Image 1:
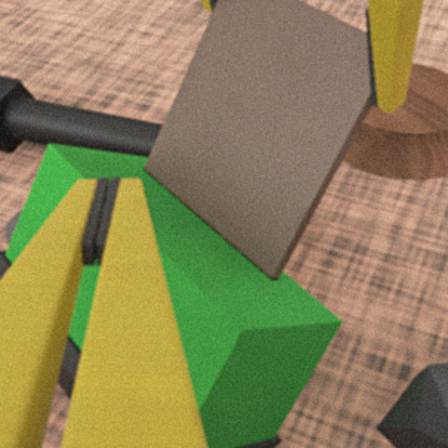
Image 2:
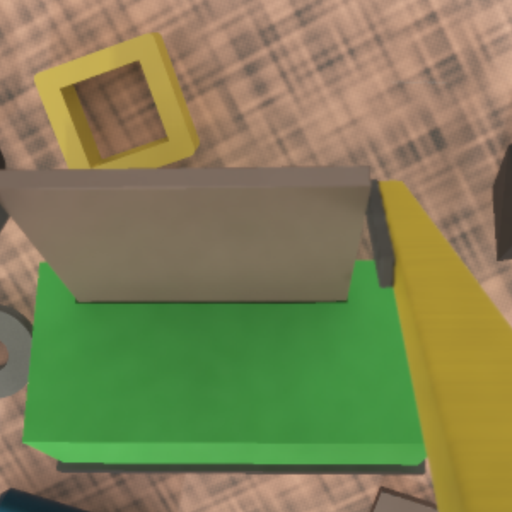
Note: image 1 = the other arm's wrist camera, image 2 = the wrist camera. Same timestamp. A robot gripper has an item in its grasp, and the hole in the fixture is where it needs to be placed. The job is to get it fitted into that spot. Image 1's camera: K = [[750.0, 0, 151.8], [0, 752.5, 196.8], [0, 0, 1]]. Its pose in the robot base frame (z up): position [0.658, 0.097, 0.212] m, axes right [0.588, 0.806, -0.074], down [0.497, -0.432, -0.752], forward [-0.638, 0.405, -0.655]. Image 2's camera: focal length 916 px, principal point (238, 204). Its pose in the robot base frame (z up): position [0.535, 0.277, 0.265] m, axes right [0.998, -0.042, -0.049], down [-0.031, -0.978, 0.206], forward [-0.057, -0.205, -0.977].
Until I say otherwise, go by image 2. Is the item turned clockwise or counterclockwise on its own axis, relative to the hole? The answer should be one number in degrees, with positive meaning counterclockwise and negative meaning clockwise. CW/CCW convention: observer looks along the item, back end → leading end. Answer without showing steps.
0

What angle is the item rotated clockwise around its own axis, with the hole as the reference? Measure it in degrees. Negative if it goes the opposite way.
0

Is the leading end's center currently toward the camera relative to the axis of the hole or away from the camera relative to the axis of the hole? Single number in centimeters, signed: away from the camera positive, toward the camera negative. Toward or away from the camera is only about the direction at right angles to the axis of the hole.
-0.02

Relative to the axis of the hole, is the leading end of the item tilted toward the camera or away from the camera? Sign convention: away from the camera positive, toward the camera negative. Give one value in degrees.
0
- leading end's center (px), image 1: (205, 219)
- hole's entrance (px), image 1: (205, 219)
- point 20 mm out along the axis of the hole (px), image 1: (231, 166)
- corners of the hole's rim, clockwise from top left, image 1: (142, 168), (151, 169), (280, 279), (270, 279)
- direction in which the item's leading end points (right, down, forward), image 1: [-0.39, 0.86, 0.33]
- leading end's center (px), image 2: (211, 293)
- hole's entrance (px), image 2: (210, 293)
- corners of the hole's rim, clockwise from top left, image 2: (77, 285), (346, 284), (347, 301), (76, 302)
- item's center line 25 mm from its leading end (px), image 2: (203, 263)
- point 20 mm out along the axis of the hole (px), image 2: (204, 269)
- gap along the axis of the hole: 0.02 cm
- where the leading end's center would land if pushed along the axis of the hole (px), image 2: (211, 294)
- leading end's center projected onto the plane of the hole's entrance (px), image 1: (205, 219)
